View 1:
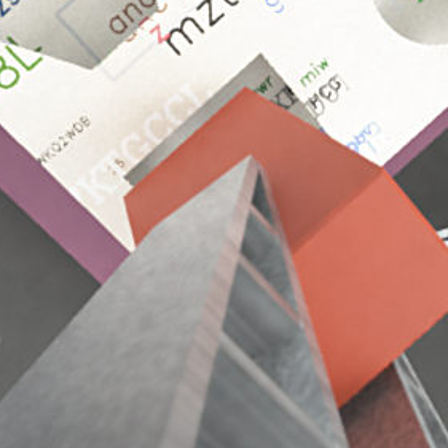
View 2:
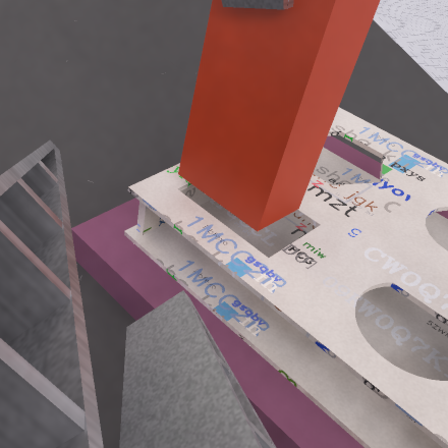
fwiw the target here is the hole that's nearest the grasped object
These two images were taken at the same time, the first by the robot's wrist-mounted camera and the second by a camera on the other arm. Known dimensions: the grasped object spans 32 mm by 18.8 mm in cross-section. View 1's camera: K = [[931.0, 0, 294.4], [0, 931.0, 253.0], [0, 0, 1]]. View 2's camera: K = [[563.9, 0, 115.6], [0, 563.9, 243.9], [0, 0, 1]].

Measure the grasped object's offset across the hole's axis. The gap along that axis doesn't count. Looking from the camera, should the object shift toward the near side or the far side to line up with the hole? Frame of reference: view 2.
Near side

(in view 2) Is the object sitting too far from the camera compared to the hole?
Yes

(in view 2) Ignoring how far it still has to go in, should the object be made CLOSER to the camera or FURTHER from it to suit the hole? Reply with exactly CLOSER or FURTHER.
CLOSER

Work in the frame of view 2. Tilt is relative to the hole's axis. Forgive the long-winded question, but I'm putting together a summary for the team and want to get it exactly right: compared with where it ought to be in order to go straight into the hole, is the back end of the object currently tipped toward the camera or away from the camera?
Away

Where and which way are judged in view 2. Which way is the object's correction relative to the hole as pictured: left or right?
Right
